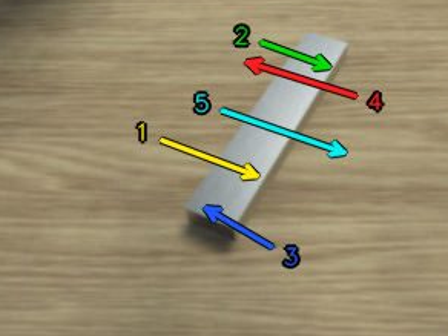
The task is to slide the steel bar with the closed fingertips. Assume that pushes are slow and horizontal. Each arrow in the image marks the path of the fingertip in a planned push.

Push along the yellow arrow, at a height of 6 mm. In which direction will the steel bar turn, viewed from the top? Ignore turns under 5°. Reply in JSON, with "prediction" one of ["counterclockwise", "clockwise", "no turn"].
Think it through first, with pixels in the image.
The push goes from (162, 140) to (256, 175).
In the image, it goes mostly right.
The center of mass is at (276, 123).
The push's line passes below the center of mass.
Pushing right, below the center of mass, turns it counterclockwise.
Answer: {"prediction": "counterclockwise"}
